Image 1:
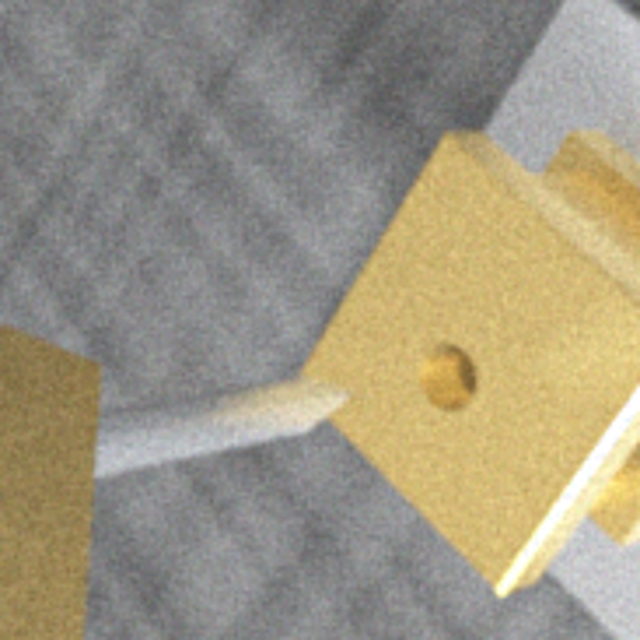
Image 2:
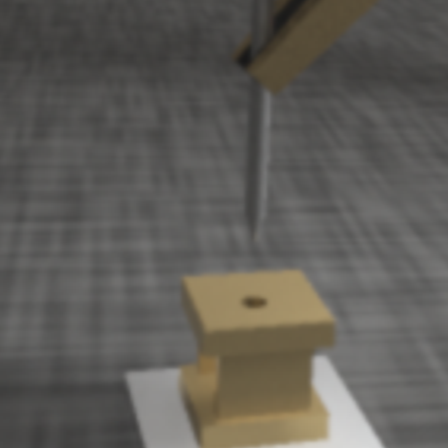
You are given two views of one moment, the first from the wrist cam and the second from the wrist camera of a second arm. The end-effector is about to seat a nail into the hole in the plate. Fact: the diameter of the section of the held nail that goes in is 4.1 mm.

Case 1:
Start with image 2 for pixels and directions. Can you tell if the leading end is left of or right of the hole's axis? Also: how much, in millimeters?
left, 0.5 mm
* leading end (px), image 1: [348, 393]
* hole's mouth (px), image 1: [448, 377]
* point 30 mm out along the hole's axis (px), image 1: [204, 428]
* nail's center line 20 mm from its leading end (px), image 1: [169, 428]
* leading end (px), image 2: [253, 241]
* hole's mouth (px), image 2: [253, 302]
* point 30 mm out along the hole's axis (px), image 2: [259, 158]
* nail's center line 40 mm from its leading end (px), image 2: [261, 39]
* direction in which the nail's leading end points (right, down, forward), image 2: [-0.07, 0.95, 0.29]
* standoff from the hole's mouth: 13.1 mm
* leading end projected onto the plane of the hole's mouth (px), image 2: [251, 302]
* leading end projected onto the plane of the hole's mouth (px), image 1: [443, 373]
